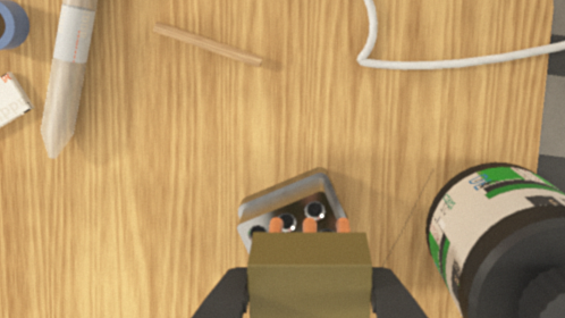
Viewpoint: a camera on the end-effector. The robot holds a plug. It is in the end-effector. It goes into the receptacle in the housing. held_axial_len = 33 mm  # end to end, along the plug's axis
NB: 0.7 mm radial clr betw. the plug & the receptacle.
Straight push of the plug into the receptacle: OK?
No. Tilt the plug's back end 9 degrees toward the camera, pivoting on its leading end. Turn it 23 degrees counterclockwise, as seen from its back end. Shift the plug 6.5 mm left and 4.3 mm away from the camera. Then push it straight in.
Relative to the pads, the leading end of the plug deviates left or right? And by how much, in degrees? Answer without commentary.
0 degrees
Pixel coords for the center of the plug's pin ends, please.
(309, 237)
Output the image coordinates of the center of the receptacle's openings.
(292, 236)
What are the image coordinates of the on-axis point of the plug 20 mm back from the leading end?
(309, 273)
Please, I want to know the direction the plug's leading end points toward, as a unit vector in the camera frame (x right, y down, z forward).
[0.00, -0.29, 0.96]
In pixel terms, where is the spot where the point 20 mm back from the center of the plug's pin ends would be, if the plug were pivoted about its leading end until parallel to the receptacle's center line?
(309, 264)
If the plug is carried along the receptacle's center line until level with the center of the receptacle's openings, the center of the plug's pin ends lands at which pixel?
(309, 226)
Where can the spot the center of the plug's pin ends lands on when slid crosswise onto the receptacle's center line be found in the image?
(291, 248)
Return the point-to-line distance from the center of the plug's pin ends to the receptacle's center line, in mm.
7.8
